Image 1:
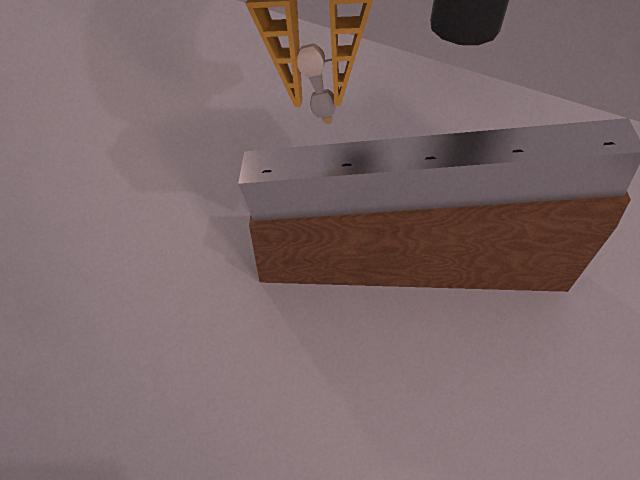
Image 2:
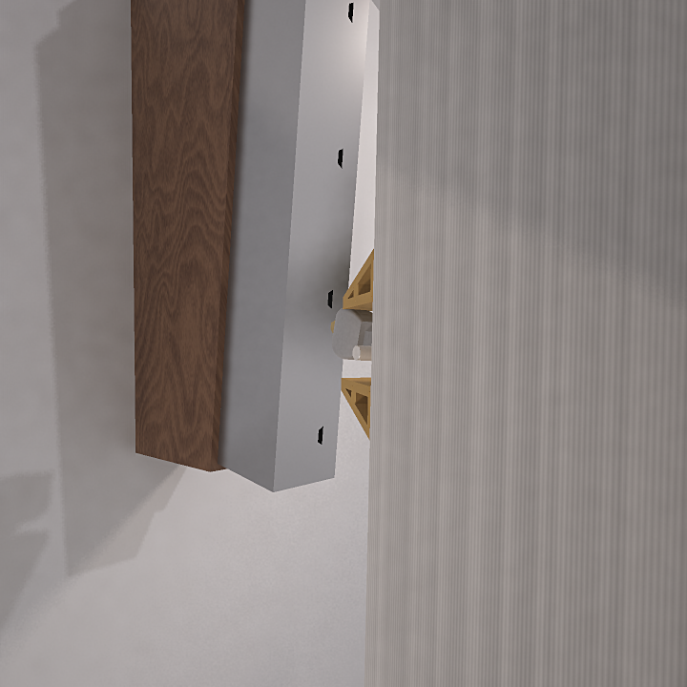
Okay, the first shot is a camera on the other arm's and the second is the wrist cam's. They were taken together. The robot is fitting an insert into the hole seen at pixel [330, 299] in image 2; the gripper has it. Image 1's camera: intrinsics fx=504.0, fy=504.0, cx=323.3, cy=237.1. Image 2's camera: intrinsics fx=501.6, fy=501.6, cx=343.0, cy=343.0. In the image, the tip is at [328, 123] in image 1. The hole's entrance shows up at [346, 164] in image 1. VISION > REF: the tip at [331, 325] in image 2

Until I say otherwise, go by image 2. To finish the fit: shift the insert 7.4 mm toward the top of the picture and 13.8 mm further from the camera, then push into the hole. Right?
No. Swing the insert's rear end 7° toward the top of the picture and 13° further from the camera, pivoting on its tip. Then make that move, and slide it straight in.
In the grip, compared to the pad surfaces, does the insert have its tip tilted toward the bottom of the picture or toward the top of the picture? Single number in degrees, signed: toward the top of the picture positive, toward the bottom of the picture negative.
12
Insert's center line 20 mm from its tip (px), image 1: [318, 86]
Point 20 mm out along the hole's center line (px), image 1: [342, 135]
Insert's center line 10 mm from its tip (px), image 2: [351, 333]
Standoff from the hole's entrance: 16.6 mm
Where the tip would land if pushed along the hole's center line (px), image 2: [292, 321]
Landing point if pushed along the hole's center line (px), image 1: [333, 147]
